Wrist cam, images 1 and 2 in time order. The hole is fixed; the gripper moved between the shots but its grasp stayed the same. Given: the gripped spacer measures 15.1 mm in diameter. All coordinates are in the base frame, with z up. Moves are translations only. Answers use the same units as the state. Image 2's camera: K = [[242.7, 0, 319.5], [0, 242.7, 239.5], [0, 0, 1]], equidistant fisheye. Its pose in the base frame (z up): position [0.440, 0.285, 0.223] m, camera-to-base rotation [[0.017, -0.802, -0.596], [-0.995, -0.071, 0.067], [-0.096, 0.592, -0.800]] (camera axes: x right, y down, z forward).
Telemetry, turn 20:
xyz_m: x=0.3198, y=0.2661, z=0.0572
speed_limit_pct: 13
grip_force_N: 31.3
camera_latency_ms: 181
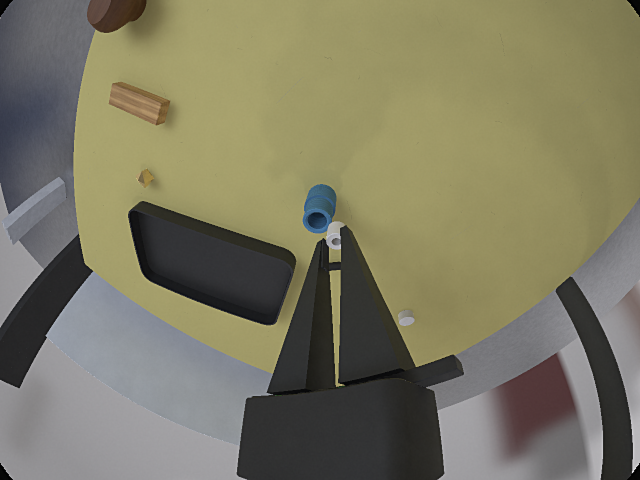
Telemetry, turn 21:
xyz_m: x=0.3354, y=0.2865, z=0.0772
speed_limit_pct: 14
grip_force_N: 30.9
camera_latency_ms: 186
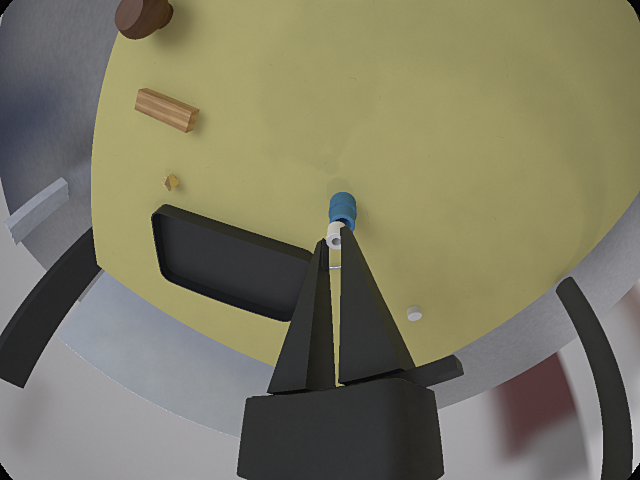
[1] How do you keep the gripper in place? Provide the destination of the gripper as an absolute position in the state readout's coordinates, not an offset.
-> x=0.3354, y=0.2865, z=0.0772

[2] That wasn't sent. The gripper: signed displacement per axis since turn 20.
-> x=0.0156, y=0.0204, z=0.0200
